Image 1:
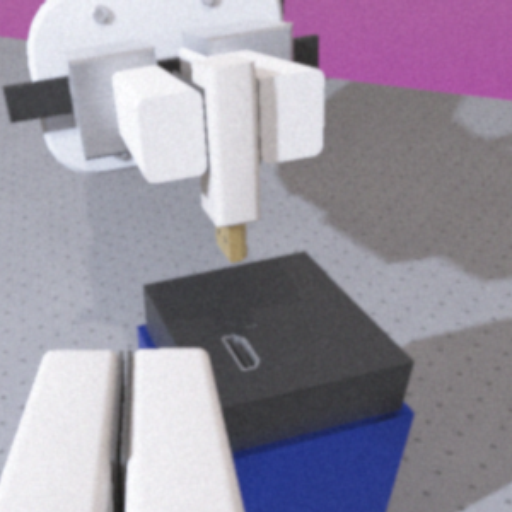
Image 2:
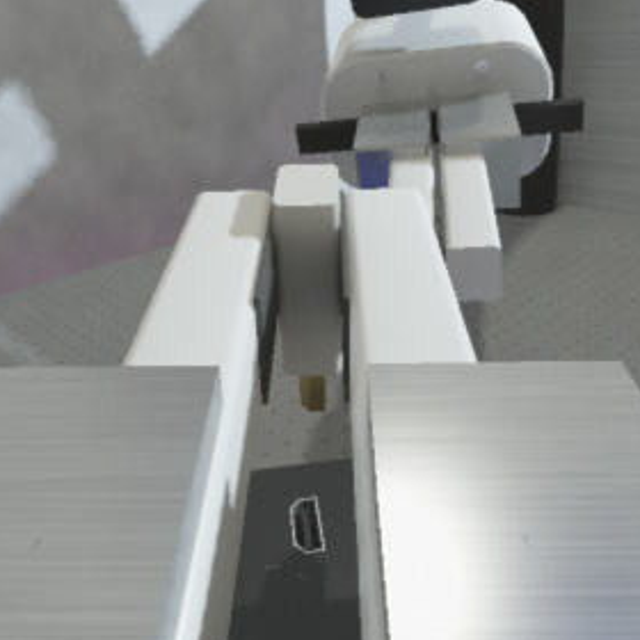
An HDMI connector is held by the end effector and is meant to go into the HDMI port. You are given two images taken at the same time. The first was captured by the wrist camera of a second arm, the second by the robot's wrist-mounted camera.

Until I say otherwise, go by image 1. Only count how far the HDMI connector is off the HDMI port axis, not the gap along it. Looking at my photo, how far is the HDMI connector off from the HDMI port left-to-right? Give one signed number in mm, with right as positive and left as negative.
-3 mm
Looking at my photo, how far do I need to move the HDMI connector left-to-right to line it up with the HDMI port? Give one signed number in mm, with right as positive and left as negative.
+3 mm
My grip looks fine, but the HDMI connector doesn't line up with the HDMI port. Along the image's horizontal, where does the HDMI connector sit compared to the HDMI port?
To the left of it.
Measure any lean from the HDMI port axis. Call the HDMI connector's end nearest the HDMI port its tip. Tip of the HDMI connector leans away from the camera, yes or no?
No
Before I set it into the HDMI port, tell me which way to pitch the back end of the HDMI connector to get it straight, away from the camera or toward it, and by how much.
Toward the camera by 8°
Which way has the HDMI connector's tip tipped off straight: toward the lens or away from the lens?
Toward the lens, by 8°.
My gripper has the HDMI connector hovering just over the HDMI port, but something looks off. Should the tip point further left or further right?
Further left.
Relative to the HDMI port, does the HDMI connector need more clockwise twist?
No.
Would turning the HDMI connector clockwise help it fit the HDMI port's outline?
No.
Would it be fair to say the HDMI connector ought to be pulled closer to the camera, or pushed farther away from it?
pushed
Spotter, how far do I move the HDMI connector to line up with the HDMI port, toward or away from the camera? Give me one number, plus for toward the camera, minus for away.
-1 mm
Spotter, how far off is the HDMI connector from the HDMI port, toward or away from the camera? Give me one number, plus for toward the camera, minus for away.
+1 mm
